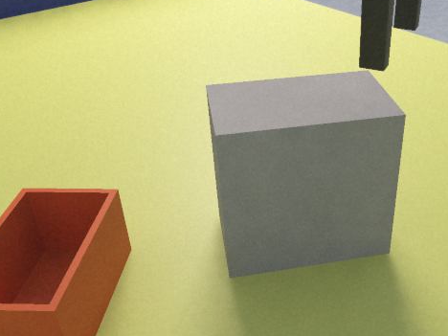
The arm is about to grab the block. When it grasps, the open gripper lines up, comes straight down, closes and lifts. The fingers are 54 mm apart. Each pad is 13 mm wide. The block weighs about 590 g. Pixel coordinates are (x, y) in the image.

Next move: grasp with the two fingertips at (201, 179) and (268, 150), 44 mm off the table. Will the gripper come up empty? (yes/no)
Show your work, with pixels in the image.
Way in: clear.
The fingers overlap it by 56 mm from their tips.
They meet a corner or a slope.
That's too steep for friction to hold.
Answer: yes
